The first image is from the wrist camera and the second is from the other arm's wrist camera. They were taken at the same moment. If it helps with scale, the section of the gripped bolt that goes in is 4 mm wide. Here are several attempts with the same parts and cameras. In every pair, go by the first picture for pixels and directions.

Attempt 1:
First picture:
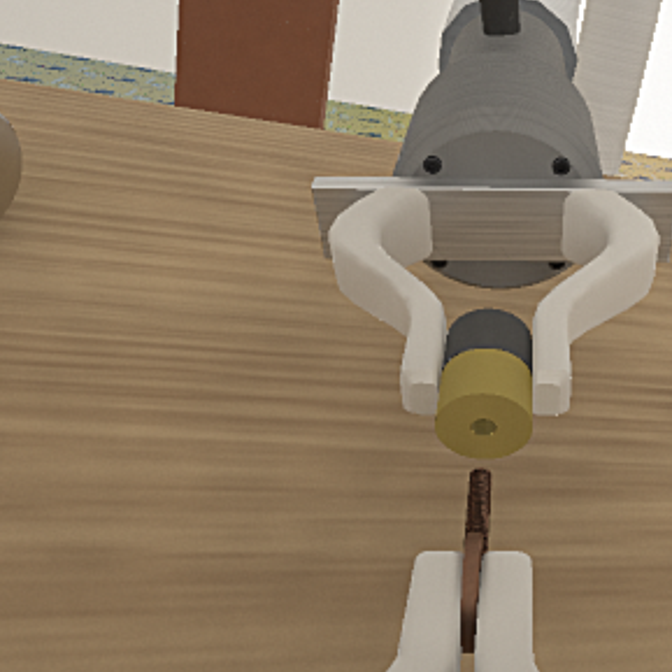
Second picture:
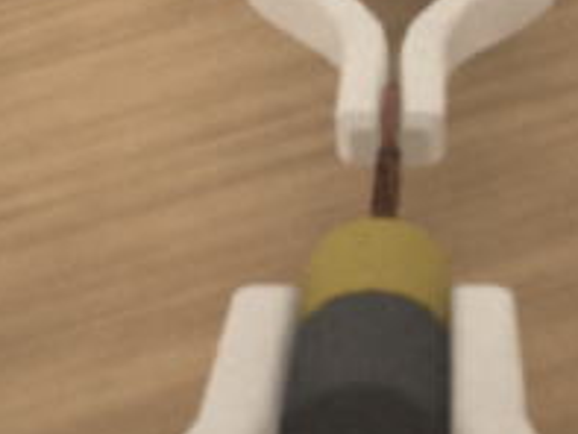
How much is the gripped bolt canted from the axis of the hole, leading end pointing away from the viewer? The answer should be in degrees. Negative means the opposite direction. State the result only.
0

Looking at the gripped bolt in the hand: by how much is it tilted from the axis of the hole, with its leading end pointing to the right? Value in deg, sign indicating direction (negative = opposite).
0

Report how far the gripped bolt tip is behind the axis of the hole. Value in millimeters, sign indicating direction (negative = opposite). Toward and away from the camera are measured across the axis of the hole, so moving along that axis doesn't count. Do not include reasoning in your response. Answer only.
0

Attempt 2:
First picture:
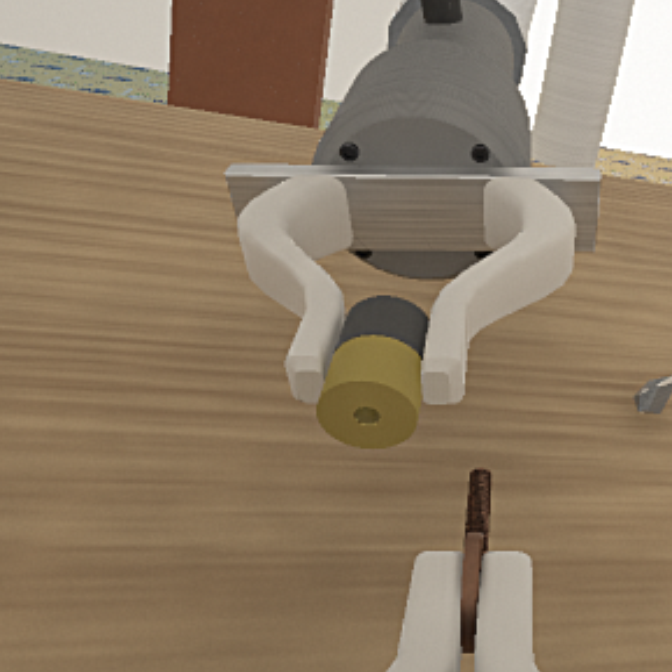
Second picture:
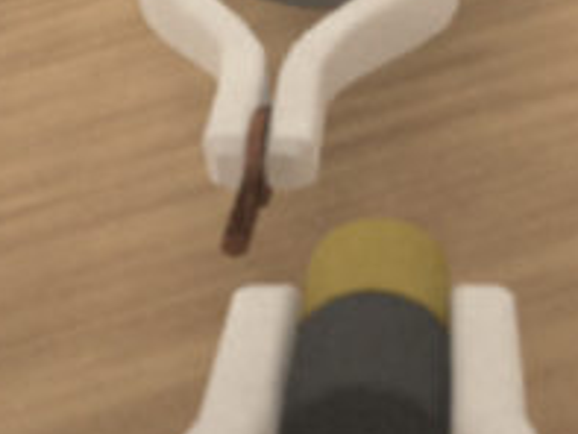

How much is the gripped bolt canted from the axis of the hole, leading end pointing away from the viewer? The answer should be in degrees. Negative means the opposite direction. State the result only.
0

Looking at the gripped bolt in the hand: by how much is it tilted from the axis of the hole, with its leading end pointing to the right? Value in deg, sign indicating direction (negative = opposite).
0

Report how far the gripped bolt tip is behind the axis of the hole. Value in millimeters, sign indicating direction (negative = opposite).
0

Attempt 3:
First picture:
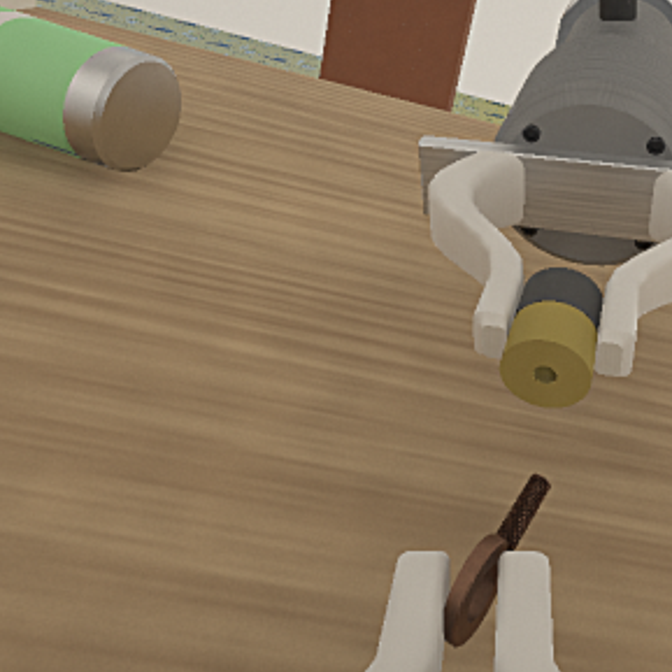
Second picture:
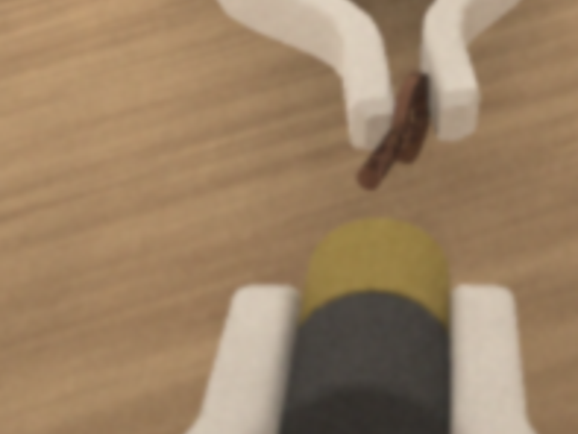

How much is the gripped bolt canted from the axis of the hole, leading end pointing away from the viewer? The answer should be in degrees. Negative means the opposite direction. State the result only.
-7

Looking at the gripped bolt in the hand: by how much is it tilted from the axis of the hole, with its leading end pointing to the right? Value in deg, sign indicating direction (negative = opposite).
18

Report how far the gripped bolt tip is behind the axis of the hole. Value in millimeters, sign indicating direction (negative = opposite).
2
